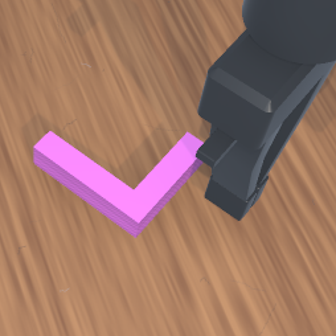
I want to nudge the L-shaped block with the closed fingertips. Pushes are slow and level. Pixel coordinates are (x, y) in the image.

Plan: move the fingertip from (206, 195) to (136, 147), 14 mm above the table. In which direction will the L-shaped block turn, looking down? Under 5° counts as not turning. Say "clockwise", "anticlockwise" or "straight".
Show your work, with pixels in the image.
In the image, it goes mostly left.
The center of mass is at (123, 180).
The push's line passes above the center of mass.
Pushing left, above the center of mass, turns it counterclockwise.
Answer: anticlockwise
